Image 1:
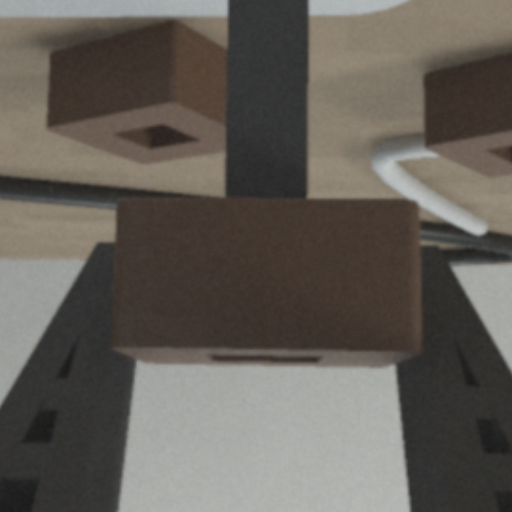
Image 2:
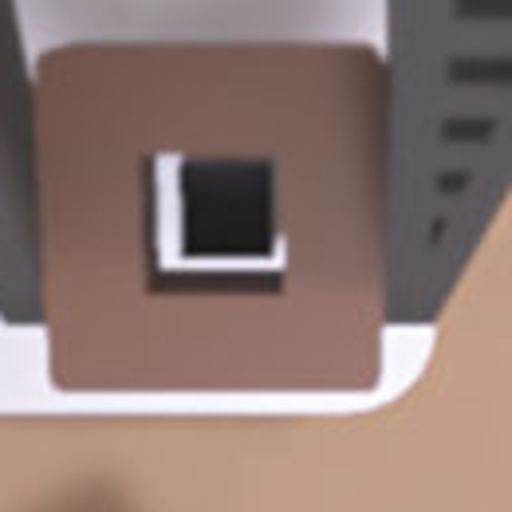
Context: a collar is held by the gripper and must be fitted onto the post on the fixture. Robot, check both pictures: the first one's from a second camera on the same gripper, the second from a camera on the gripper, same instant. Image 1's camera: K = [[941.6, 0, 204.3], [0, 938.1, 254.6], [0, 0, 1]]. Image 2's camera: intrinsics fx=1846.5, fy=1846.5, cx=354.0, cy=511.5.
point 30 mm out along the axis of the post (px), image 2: (196, 274)
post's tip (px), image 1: (266, 201)
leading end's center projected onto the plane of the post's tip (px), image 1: (266, 198)
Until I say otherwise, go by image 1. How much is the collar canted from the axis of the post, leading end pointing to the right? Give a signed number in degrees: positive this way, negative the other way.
0
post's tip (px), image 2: (226, 212)
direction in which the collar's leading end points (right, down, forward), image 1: [0.02, -0.99, 0.17]
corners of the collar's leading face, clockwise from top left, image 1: (114, 196), (421, 198), (383, 251), (150, 249)
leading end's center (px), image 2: (223, 204)
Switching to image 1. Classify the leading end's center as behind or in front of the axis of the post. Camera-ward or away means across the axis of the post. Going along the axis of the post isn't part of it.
in front
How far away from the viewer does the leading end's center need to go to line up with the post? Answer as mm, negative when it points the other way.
1.0
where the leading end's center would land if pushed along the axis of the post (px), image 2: (226, 199)
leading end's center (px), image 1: (266, 227)
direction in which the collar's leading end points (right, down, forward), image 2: [0.00, -0.29, 0.96]
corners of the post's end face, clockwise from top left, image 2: (177, 164), (273, 164), (274, 259), (180, 259)
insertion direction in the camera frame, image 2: [0.00, -0.29, 0.96]
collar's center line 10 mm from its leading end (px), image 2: (214, 221)
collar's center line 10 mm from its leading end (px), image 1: (265, 331)
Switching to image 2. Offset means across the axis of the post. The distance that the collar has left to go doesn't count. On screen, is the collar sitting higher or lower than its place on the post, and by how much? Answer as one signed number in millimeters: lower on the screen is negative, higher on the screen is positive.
+1.0 mm
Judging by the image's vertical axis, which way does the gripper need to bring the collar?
Down
